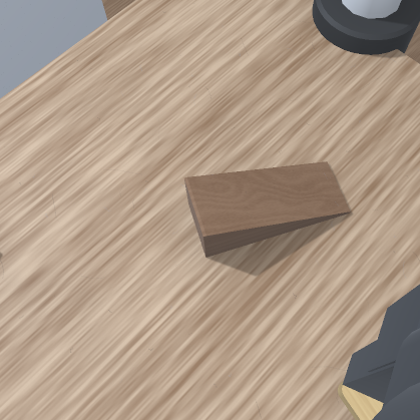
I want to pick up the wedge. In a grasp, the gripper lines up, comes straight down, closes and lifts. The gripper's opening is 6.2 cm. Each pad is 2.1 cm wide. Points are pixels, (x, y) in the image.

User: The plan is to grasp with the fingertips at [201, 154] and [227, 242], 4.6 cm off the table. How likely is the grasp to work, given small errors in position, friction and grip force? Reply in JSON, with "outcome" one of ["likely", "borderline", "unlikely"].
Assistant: {"outcome": "unlikely"}
